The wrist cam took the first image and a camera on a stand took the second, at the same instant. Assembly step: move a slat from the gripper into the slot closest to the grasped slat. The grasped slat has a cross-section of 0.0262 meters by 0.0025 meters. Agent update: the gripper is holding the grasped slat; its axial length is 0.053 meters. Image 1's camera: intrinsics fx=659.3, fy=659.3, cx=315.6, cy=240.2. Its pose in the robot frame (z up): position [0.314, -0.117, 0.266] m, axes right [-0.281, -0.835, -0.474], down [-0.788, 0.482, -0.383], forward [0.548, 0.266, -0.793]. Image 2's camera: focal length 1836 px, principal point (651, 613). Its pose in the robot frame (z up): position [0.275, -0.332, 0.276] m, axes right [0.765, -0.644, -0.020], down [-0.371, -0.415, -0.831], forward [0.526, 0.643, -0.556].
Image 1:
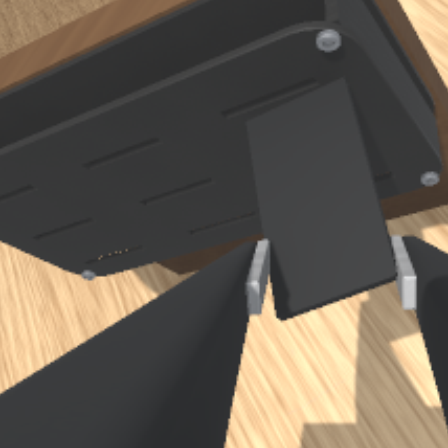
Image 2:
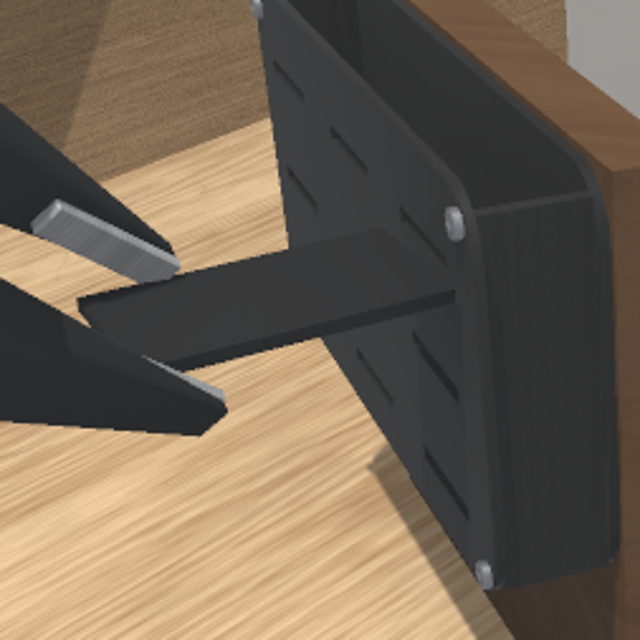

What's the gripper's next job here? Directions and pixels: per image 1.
Tilt the slat's rear end 8.1° left and 5.8° to the far side, pivoting on its tip. Twist it 4.5° counterclockwise, as seen from its rear end. Move the slat 7 mm left and 3 mm to the far side. Then slide it straight in.
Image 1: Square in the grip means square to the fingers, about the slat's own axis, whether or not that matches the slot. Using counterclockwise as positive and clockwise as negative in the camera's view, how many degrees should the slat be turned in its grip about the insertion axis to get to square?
-22.2°
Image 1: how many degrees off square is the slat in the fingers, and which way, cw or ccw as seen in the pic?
22.2° ccw
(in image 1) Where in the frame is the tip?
(295, 102)
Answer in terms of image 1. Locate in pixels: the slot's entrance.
(268, 98)
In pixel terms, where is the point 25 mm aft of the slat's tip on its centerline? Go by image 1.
(313, 184)
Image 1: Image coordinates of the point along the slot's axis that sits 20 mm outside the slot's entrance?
(267, 168)
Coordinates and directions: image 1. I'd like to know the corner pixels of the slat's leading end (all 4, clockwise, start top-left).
(245, 120), (343, 76), (347, 82), (250, 126)
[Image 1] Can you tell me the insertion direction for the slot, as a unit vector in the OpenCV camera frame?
[-0.02, -0.89, 0.45]
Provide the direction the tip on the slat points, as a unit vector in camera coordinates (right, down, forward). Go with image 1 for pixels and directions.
[-0.17, -0.84, 0.52]
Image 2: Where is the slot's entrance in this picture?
(423, 239)
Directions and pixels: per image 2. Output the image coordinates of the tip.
(418, 263)
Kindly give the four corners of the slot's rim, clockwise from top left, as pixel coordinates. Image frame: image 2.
(399, 204), (446, 259), (448, 276), (401, 221)
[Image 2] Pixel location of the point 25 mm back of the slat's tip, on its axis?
(278, 297)
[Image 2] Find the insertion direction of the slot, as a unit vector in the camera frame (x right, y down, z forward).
[0.92, -0.23, 0.32]
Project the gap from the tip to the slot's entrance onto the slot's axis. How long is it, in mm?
3 mm
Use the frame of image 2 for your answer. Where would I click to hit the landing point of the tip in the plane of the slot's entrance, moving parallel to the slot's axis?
(436, 260)
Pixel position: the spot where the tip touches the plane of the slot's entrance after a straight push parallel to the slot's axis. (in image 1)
(295, 91)
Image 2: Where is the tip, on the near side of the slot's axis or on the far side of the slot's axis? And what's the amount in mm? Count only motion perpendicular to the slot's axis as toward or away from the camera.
6 mm to the near side
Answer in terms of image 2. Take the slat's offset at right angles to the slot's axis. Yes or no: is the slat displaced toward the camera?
Yes
